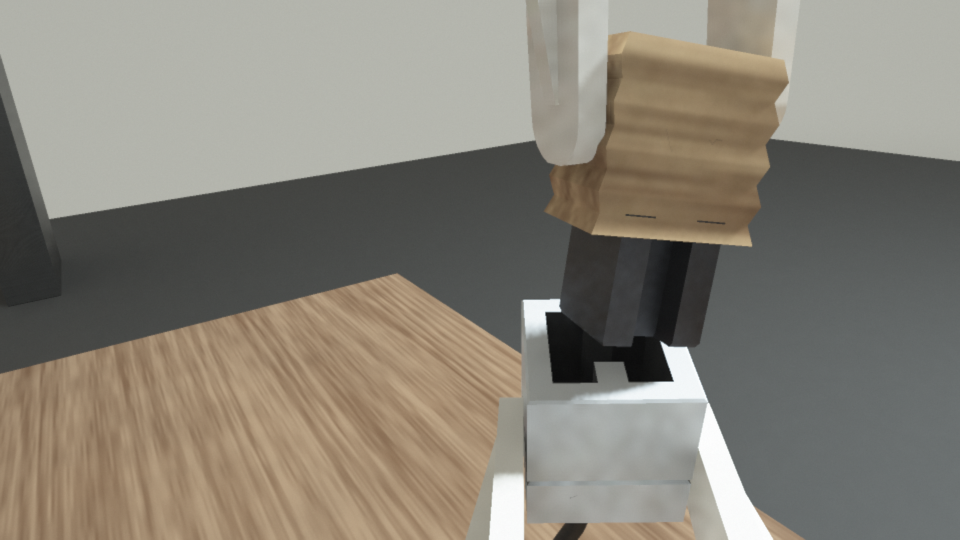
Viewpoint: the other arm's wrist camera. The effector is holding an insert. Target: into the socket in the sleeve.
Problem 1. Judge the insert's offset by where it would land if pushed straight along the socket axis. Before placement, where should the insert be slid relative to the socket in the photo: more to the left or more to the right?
It should be slid more to the left.
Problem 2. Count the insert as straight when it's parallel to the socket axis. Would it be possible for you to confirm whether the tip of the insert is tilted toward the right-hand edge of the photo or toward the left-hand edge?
It is tilted toward the left-hand edge.
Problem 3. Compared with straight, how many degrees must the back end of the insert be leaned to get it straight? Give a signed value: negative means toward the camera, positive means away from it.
-21°
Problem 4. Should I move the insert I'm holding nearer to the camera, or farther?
I should move it farther.
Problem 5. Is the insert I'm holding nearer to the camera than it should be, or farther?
It's nearer than it should be.
